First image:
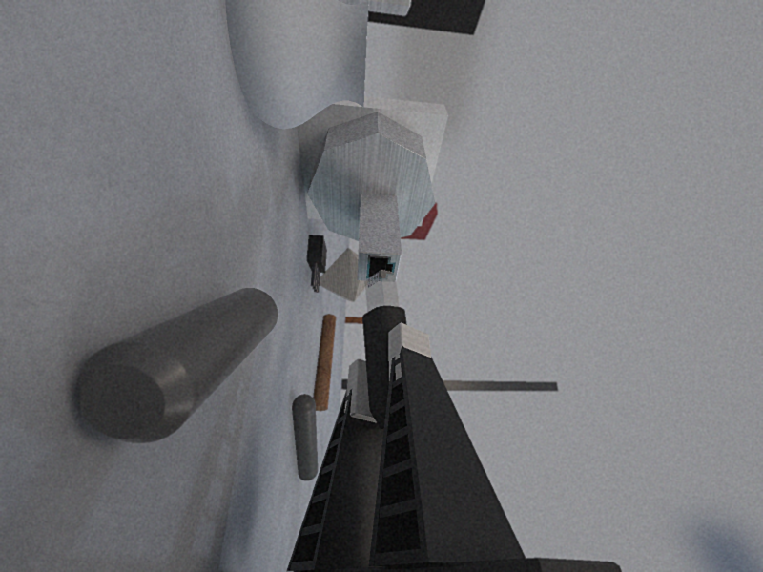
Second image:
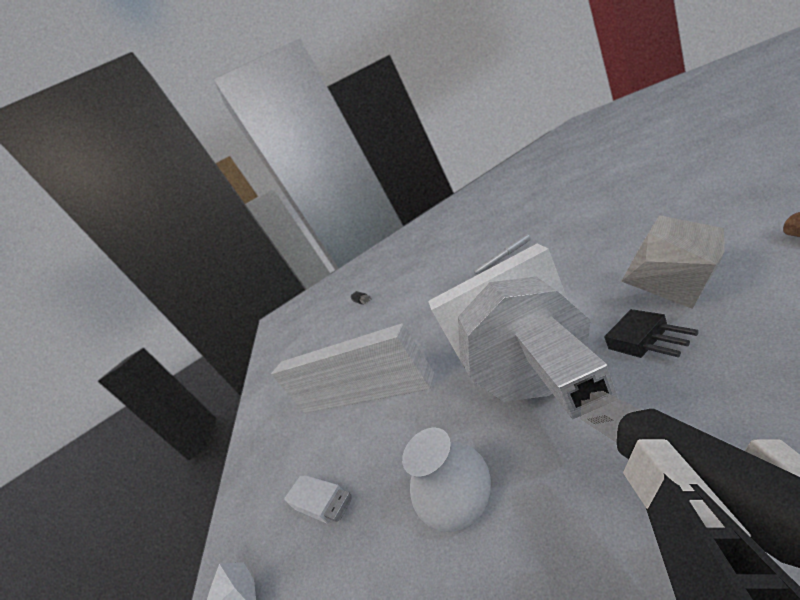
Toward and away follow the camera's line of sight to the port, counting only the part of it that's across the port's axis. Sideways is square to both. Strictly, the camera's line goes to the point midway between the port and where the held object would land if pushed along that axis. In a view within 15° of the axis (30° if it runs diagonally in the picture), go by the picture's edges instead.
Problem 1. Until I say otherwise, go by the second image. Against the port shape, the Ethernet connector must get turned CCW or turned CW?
CCW
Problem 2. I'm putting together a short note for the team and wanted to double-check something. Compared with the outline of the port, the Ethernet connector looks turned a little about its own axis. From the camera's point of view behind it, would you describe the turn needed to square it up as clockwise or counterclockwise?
Counterclockwise
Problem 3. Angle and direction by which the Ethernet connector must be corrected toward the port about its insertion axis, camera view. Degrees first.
29° counterclockwise
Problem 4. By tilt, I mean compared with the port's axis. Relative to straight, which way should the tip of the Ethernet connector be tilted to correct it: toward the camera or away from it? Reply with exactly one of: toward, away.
toward
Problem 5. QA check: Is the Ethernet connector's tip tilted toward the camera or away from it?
The tip is tilted 2° away from the camera.
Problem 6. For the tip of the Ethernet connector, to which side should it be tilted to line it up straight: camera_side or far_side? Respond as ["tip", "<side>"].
["tip", "camera_side"]
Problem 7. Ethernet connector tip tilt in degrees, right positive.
-17
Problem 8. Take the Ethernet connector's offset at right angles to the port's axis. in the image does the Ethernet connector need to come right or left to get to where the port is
right
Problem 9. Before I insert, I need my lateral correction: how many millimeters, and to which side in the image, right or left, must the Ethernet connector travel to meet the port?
1.7 mm, right
